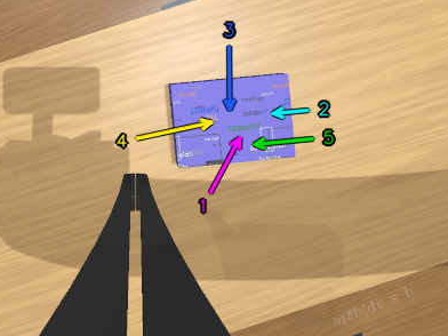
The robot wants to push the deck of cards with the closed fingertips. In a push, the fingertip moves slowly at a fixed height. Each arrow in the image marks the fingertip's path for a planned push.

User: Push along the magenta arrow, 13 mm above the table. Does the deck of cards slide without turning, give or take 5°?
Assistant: No.

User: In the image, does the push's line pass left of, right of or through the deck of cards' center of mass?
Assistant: Right of it

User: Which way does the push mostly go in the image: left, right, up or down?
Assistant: up

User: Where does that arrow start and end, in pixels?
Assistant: From (210, 192) to (239, 138)
